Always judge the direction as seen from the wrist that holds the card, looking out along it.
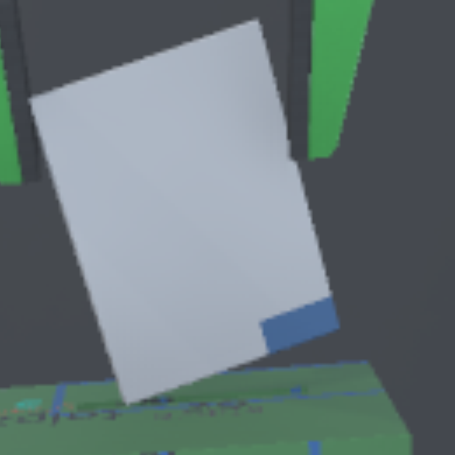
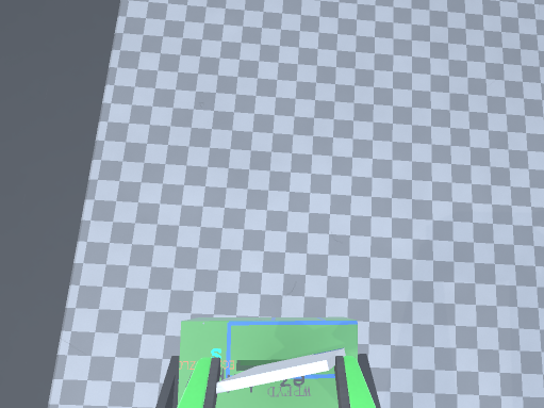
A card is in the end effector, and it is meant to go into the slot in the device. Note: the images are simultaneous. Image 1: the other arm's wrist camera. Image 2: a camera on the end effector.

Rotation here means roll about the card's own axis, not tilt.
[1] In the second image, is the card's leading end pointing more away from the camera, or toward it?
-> away
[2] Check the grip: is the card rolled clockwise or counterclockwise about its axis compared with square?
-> counterclockwise
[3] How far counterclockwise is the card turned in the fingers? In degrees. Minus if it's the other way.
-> 12
